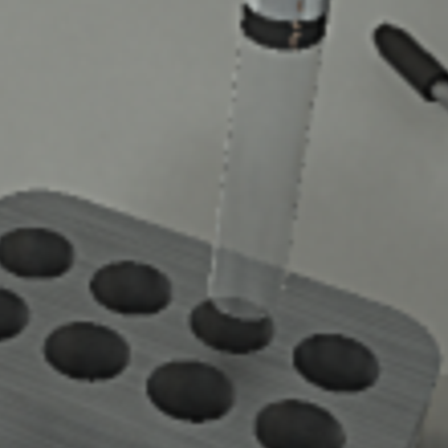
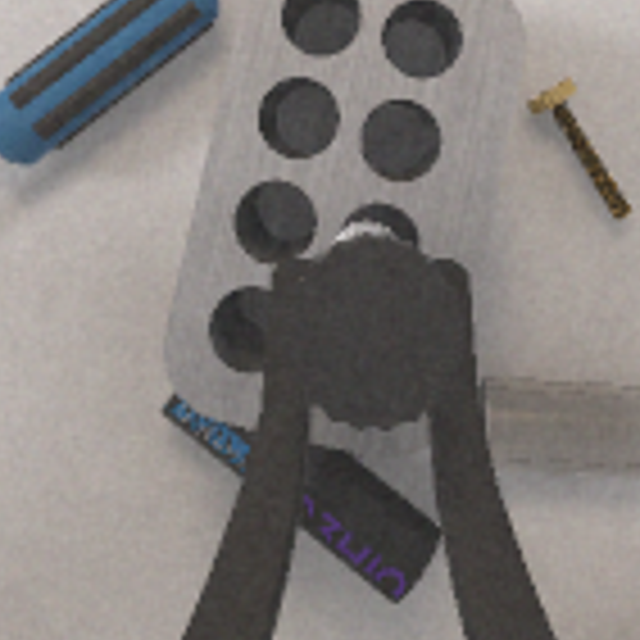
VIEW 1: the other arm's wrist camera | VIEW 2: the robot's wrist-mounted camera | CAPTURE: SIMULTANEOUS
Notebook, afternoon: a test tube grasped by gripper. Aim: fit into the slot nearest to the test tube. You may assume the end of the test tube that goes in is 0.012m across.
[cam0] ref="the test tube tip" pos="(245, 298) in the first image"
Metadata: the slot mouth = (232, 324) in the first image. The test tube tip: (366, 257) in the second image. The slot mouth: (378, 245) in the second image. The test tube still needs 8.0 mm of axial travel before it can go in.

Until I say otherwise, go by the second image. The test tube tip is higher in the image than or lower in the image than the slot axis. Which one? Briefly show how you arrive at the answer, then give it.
Tip at (366, 257), slot at (378, 245)
Gap along the axis ≈ 8.0 mm
Pushed straight in, it lands at (366, 252)
Its miss has a component of 7.4 px down in the image
Scale that way ≈ 5.93 px/mm
Offset = 7.4 / 5.93 = 1.2 mm
So: Lower

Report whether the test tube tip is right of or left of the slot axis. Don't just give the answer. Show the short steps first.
Tip at (366, 257), slot at (378, 245)
Gap along the axis ≈ 8.0 mm
Pushed straight in, it lands at (366, 252)
Its miss has a component of 12.5 px left
Scale that way ≈ 5.76 px/mm
Offset = 12.5 / 5.76 = 2.2 mm
So: Left

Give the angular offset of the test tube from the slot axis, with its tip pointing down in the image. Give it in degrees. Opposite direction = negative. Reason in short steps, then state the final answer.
Tip at (366, 257)
50 mm back along its center line: (368, 281)
If it were straight, that would be at (367, 302)
The difference has a component of 20.3 px up in the image
At about 8.31 px/mm, that's 20.3 / 8.31 = 2.4 mm
Its back end leans asin(2.4 / 50) = 3° that way, so its tip points down in the image
So: 3
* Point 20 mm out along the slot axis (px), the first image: (251, 231)
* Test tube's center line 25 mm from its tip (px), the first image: (262, 173)
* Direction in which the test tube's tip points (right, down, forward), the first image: [-0.03, 0.76, 0.65]
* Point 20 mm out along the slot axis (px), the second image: (380, 258)
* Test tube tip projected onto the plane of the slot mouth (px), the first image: (237, 334)
